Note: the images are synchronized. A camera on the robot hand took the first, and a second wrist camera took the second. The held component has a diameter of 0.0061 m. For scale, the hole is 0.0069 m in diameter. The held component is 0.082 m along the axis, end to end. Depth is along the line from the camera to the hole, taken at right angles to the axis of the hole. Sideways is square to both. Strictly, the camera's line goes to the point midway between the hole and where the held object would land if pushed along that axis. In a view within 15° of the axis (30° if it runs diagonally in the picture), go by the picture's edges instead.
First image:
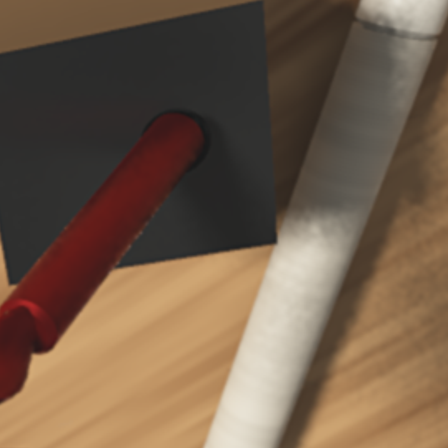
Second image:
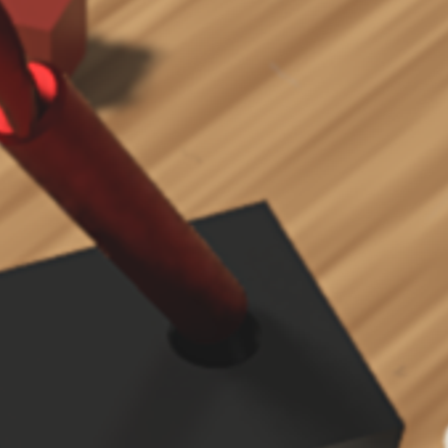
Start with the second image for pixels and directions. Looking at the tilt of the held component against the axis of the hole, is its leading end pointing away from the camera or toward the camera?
Away
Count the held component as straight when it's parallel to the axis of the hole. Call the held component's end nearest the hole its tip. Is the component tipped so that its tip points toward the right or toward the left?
Its tip points toward the right.
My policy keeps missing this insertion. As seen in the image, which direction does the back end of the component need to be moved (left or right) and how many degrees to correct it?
Right, 22 degrees
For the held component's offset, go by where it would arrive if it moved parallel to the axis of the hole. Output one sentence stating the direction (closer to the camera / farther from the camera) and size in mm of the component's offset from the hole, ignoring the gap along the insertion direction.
The component is 1.1 mm farther from the camera.
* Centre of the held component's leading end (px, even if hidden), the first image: (178, 136)
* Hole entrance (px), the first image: (175, 142)
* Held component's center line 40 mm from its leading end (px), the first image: (8, 350)
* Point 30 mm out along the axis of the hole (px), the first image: (224, 241)
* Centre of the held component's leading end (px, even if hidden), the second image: (214, 313)
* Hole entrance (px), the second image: (214, 334)
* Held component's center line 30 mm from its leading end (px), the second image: (65, 148)
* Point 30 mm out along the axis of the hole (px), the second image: (252, 32)
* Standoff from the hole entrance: 1.4 mm
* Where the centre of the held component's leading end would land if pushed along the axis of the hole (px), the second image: (212, 324)
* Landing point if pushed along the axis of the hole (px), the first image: (176, 132)
